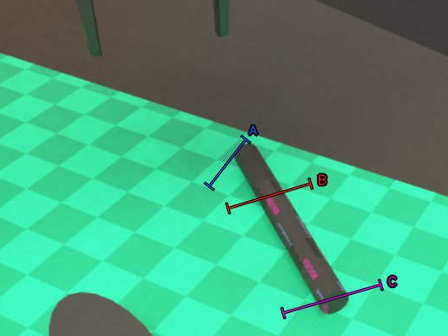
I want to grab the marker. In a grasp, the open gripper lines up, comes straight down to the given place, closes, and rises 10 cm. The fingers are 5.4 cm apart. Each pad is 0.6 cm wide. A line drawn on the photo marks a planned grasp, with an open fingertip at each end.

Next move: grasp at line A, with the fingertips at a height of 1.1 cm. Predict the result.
A finger catches its edge, and pushes it aside.
